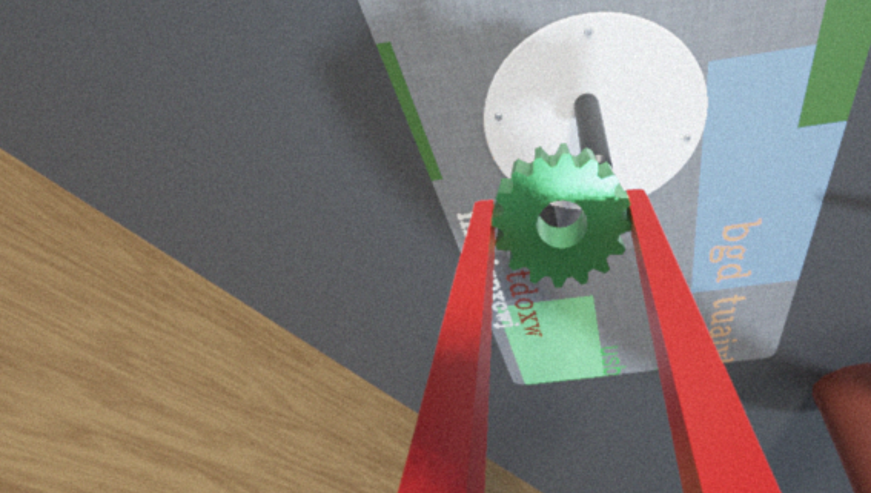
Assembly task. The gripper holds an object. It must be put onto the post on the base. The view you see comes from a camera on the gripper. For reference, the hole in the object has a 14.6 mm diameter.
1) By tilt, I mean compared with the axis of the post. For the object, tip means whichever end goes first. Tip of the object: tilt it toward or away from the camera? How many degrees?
Toward, 23°
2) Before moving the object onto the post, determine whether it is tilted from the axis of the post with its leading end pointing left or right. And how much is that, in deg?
Left, 3°
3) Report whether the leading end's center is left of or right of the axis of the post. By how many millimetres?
Left, 16 mm
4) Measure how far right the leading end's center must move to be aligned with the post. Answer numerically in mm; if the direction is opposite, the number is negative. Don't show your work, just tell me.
16
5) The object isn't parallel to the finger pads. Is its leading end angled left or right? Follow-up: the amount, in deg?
Left, 1°
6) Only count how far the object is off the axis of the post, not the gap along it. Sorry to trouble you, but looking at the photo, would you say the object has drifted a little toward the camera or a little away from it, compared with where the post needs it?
toward
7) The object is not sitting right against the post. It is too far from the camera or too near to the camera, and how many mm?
Too near to the camera, by 25 mm.
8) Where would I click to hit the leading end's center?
(559, 206)
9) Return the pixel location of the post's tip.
(598, 170)
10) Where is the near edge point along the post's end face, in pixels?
(597, 161)
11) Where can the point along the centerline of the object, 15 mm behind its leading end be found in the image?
(561, 222)
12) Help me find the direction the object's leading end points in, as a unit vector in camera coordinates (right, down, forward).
[-0.02, -0.35, 0.93]
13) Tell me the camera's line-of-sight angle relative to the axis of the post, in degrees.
37°
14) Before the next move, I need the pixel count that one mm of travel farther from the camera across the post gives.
1.9
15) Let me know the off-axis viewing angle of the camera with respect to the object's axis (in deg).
18°
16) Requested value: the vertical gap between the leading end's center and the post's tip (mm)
49 mm
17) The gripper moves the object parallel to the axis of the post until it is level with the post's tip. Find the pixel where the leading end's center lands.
(553, 124)
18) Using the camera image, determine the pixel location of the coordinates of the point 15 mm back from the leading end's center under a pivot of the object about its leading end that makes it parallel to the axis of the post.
(562, 239)
